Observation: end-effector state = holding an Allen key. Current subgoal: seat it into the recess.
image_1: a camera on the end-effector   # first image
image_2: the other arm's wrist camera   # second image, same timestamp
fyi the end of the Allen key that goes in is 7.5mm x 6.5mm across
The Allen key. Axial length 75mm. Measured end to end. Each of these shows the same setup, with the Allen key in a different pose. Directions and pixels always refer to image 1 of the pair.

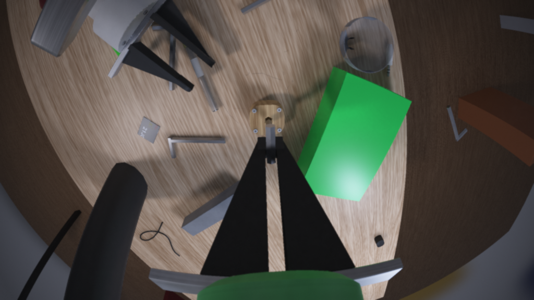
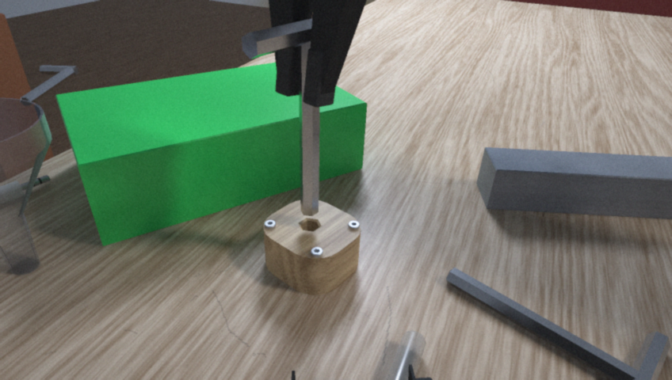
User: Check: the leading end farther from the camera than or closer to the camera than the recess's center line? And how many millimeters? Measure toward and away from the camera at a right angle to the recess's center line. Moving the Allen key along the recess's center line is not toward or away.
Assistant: 0 mm
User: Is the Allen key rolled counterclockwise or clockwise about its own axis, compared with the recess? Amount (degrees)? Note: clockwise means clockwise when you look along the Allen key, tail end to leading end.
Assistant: 0°

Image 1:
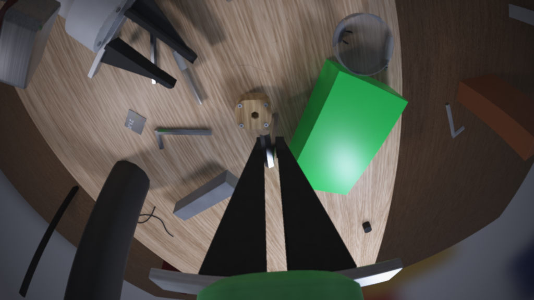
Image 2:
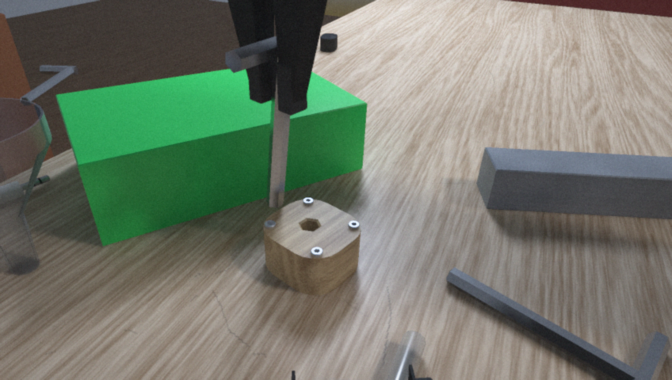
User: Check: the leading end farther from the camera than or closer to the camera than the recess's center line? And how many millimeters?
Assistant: Farther, 1 mm
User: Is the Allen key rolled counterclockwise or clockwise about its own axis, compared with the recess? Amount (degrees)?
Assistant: Counterclockwise, 6°
